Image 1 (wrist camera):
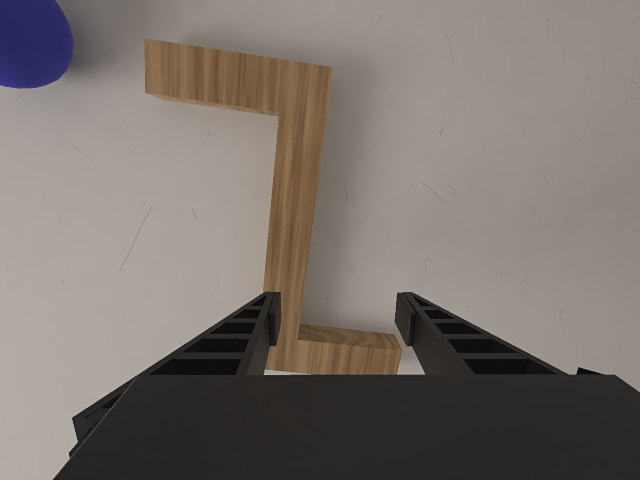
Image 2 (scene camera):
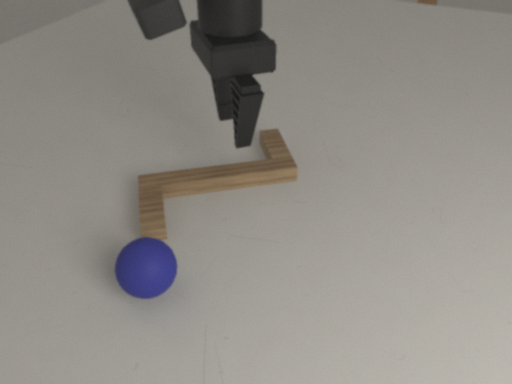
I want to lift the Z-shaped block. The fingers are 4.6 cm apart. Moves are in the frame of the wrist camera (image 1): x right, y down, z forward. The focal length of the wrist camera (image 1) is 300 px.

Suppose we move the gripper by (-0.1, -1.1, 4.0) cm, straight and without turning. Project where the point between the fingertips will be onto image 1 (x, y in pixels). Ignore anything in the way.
(332, 270)

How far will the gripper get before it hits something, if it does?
About 2.7 cm

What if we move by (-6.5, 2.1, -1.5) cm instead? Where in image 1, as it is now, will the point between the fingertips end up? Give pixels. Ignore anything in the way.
(156, 375)

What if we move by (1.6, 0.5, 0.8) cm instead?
(375, 314)

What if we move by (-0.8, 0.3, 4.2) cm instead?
(318, 295)

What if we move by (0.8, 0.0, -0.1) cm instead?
(359, 307)
